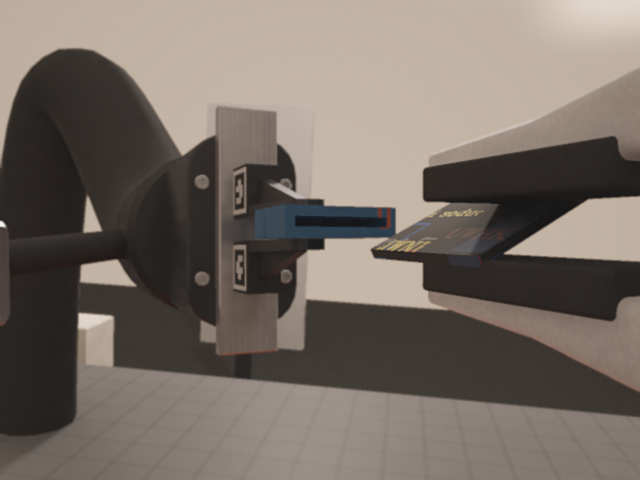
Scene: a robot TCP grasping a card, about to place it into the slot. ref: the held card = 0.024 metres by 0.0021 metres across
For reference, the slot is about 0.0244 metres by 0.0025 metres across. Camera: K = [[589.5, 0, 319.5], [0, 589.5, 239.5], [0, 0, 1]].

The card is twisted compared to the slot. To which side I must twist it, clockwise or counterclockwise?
Clockwise

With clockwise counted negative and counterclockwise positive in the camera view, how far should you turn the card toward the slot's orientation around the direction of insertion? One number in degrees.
-27°

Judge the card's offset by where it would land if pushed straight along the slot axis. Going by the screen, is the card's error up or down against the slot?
The error is down on the screen.

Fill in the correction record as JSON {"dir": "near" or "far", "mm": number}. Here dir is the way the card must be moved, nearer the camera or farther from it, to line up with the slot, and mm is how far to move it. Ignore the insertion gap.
{"dir": "near", "mm": 4}

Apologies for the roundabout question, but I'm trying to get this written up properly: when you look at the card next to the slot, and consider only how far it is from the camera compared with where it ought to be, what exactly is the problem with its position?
It's too far from the camera

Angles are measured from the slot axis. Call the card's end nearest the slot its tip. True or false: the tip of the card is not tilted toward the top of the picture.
False

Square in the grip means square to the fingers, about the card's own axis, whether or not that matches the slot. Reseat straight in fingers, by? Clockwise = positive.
+26°

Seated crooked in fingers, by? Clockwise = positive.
-26°
